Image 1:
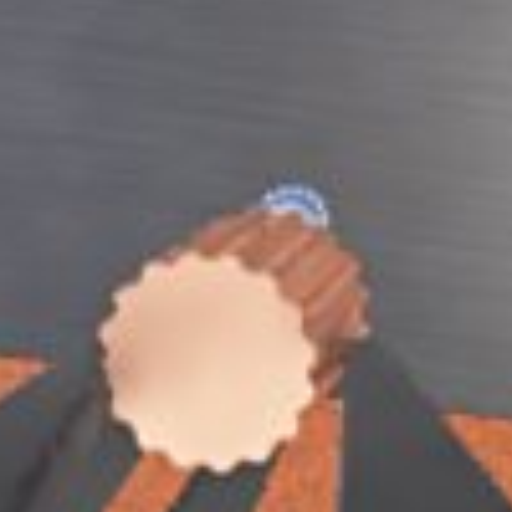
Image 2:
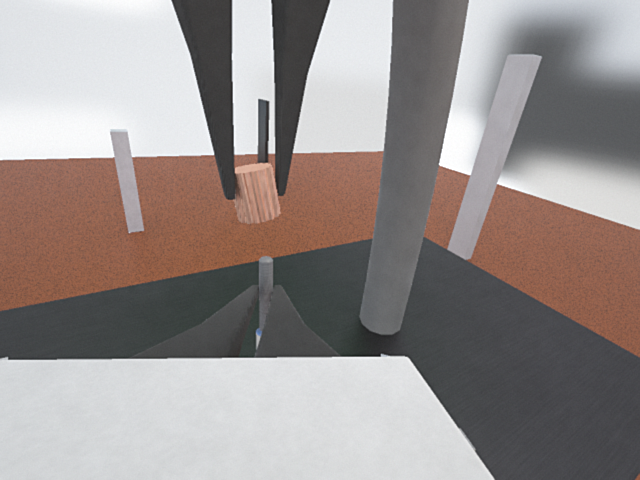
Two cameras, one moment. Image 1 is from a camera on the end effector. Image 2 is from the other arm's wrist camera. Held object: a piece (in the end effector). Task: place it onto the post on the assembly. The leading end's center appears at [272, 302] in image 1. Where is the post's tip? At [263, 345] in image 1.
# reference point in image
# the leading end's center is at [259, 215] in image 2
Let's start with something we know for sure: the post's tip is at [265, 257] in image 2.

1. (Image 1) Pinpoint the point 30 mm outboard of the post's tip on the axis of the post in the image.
[244, 426]
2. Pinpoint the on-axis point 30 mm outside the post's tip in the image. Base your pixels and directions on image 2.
[265, 196]
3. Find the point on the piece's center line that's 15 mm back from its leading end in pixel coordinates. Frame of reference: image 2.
[253, 186]
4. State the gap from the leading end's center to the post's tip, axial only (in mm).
18.6
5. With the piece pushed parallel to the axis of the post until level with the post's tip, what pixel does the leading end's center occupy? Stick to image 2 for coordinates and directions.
[260, 251]
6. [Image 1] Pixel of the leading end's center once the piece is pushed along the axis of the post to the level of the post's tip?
[281, 263]
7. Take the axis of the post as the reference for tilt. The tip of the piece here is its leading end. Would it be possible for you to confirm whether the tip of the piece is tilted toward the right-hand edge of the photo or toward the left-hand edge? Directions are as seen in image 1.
It is tilted toward the right-hand edge.
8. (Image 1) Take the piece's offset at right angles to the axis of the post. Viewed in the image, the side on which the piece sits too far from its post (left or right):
Right
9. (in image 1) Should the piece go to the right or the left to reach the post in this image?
The left
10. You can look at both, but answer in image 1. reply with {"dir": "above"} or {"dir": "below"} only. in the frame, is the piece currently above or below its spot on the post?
{"dir": "above"}
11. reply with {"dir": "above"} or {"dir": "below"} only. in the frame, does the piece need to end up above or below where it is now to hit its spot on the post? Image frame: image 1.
{"dir": "below"}
